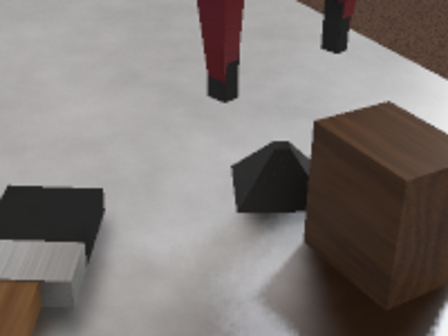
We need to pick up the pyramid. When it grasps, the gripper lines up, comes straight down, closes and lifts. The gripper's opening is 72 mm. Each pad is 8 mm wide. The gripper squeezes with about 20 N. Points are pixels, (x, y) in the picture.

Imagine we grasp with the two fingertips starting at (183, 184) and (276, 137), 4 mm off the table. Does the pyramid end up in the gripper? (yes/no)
no
